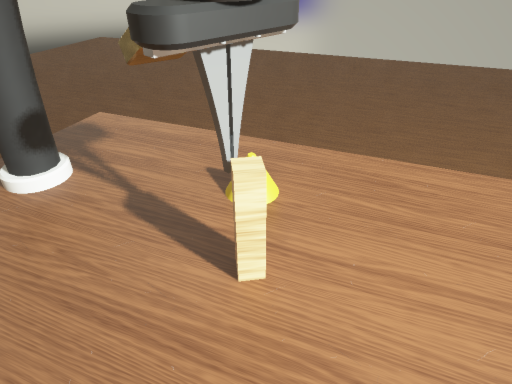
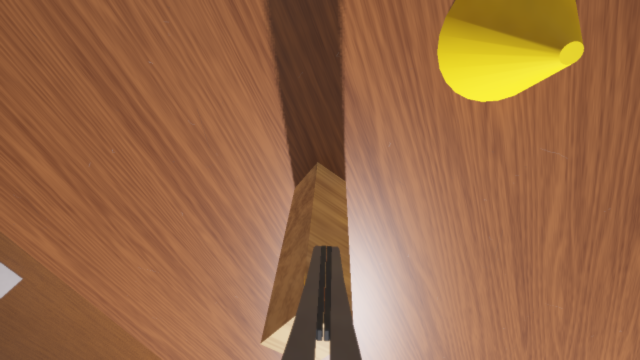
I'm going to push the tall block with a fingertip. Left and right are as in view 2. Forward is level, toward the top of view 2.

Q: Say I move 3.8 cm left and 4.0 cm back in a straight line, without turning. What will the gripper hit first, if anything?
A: The tall block
